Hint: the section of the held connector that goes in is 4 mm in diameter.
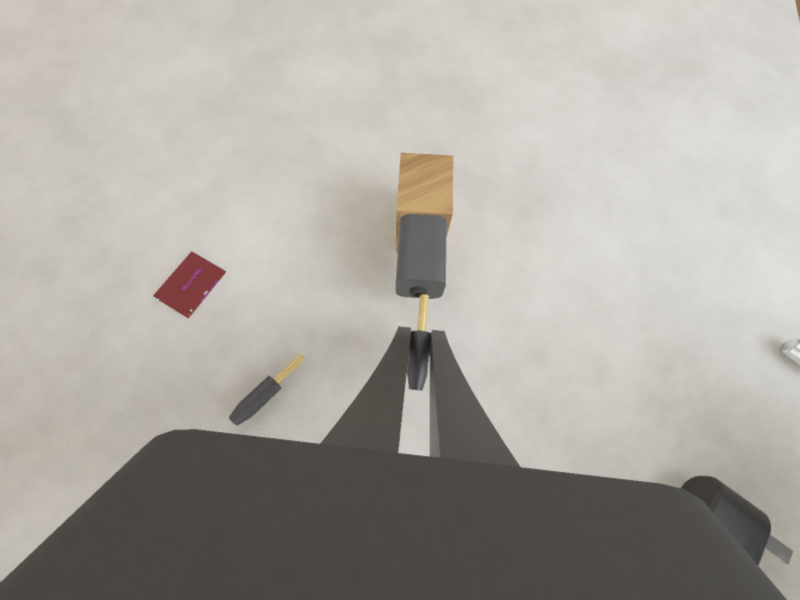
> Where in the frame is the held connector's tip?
(424, 294)
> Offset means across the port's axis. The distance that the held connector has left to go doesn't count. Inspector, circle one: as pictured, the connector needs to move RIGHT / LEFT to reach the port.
Left
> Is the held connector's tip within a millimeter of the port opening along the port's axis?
yes
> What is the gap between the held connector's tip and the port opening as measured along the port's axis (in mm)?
0 mm
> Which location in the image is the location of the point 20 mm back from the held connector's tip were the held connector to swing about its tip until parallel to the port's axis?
(423, 335)
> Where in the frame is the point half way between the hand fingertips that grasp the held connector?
(420, 336)
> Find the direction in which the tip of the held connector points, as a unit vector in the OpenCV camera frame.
[0.11, -0.96, 0.25]
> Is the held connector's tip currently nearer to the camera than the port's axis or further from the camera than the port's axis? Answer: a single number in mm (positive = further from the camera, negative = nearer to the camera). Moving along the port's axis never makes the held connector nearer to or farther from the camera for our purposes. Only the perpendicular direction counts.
-1
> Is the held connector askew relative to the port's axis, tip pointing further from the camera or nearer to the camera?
nearer
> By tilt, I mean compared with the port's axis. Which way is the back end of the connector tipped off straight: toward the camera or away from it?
The back end is tipped away from the camera.
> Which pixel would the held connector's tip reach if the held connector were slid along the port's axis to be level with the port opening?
(424, 294)
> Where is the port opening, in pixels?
(417, 294)
